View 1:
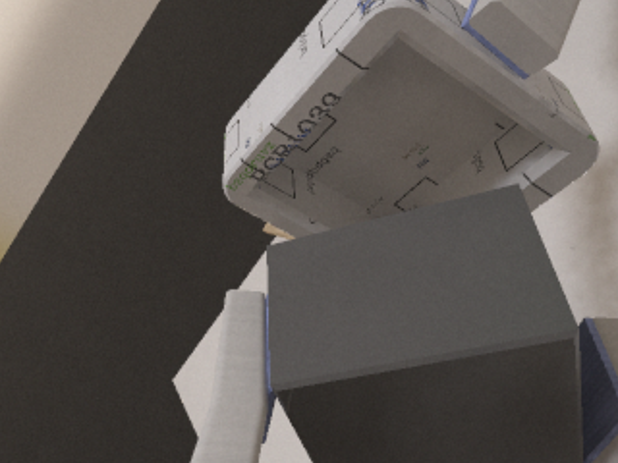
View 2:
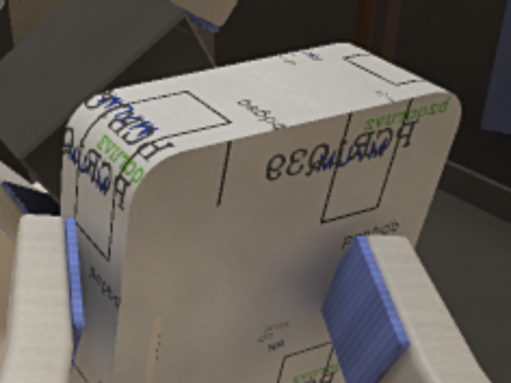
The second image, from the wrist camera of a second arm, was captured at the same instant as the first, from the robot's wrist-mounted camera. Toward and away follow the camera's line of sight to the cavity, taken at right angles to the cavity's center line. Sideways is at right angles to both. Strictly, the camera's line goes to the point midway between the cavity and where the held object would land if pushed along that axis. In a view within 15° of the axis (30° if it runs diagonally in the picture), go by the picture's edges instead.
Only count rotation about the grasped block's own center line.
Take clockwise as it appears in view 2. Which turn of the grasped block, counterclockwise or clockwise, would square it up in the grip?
Counterclockwise
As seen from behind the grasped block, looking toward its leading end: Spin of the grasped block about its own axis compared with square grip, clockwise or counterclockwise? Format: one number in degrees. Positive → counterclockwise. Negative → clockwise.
25
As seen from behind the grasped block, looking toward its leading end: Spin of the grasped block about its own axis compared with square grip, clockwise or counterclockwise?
Counterclockwise
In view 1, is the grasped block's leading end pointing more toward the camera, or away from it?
Away
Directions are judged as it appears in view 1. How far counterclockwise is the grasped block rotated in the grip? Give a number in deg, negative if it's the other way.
25
